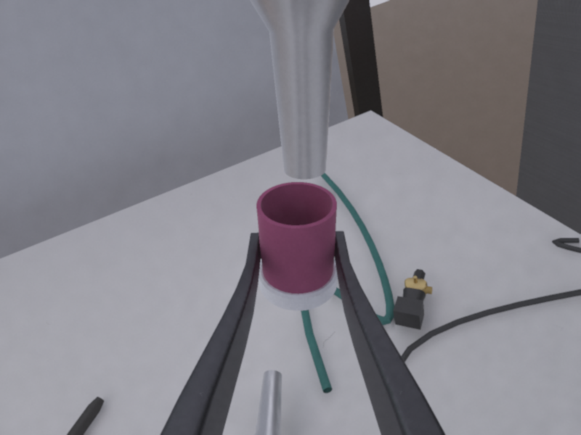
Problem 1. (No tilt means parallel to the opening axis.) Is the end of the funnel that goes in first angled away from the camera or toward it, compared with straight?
toward
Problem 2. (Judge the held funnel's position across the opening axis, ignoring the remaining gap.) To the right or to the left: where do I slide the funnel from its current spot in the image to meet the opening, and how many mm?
To the left, 3 mm
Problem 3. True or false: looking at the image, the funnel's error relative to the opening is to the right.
True
